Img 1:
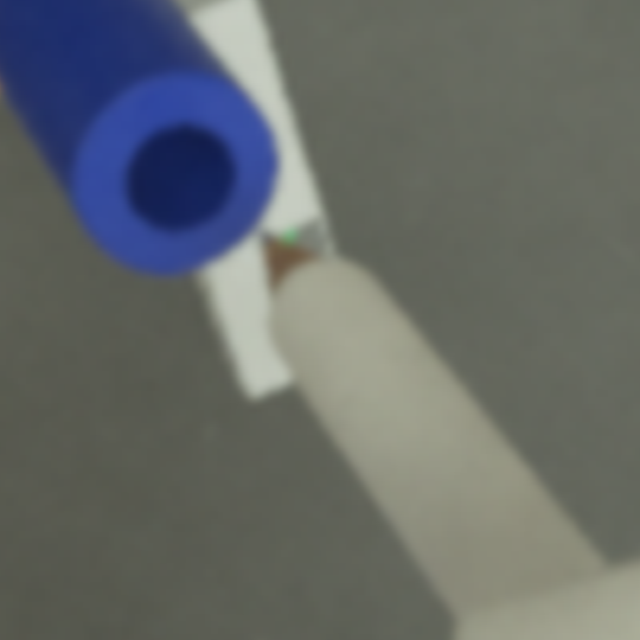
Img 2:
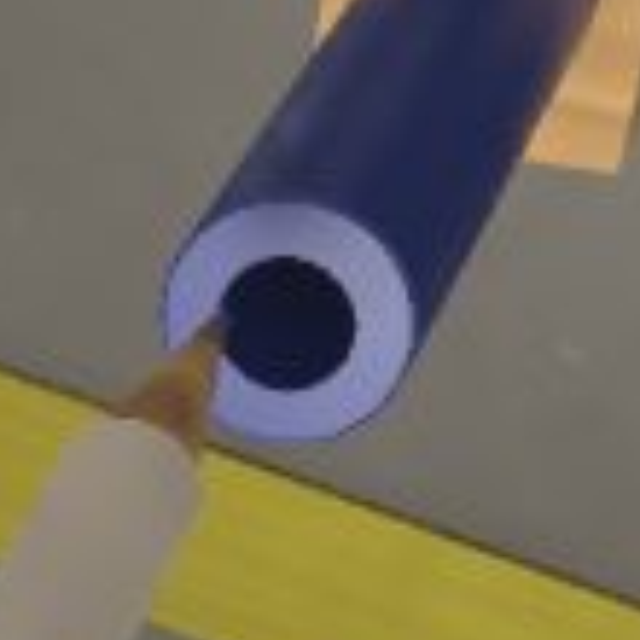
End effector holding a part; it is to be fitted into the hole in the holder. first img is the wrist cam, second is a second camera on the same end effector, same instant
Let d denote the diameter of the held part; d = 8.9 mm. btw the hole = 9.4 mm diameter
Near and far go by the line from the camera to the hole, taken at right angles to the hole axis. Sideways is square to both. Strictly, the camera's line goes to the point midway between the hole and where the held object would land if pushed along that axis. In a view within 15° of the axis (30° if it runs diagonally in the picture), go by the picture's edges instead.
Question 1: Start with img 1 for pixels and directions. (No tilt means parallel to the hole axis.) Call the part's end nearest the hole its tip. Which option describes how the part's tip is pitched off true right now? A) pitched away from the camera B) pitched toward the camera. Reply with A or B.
A

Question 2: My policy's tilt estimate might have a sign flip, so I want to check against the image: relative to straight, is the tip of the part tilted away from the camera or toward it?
The tip is tilted away from the camera.

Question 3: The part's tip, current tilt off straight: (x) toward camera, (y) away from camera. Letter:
y

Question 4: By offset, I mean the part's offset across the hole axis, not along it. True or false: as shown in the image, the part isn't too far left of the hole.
True

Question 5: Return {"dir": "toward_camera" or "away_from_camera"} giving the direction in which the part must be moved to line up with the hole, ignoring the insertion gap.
{"dir": "toward_camera"}
